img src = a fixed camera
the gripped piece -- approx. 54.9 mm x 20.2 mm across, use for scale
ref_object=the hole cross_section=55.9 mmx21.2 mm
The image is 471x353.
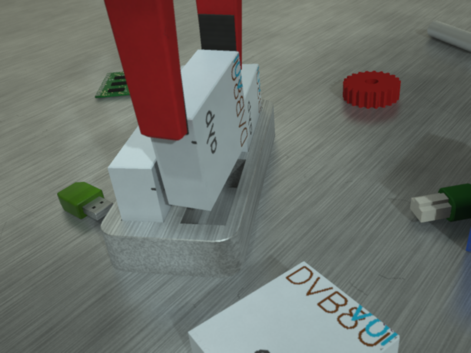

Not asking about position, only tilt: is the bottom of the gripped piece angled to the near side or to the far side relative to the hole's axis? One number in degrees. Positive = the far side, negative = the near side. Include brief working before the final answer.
If it were straight, the gripped piece would be seen about 58° from end-on
It's seen about 51° from end-on
Its back end leans 58 - 51 = 7° to the near side, so its bottom points to the far side
Answer: 7
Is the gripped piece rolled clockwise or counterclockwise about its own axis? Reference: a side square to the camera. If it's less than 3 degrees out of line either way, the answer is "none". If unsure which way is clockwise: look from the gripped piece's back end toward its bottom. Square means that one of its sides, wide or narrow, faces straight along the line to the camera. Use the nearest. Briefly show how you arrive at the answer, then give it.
Across its bottom, its midline runs from (193,167) to (230,171)
Square to the camera, that would run from (192,173) to (231,165)
So it's rolled about 28° clockwise
Answer: clockwise
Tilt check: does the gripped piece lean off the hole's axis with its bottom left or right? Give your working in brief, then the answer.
Bottom at (211,169)
30 mm back along its center line: (201,117)
If it were straight, that would be at (203,113)
The difference has a component of 2.4 px left
At about 2.25 px/mm, that's 2.4 / 2.25 = 1.1 mm
Its back end leans asin(1.1 / 30) = 2° that way, so its bottom points right
Answer: right
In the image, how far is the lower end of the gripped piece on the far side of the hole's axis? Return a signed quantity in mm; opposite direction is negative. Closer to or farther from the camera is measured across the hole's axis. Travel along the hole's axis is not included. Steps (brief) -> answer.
Bottom at (211,169), hole at (215,188)
Gap along the axis ≈ 12.4 mm
Pushed straight in, it lands at (214,190)
Its miss has a component of 1.5 px to the near side
Scale that way ≈ 1.14 px/mm
Offset = 1.5 / 1.14 = 1.3 mm
Answer: -1.3
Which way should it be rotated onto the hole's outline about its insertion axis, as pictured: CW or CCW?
CCW
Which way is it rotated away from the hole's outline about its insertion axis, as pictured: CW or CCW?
CW
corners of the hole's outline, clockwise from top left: (208,158), (246,159), (225,225), (179,223)
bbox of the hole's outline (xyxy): [179, 158, 246, 225]
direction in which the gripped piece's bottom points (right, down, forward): [0.11, 0.76, 0.64]
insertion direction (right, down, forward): [0.09, 0.83, 0.55]
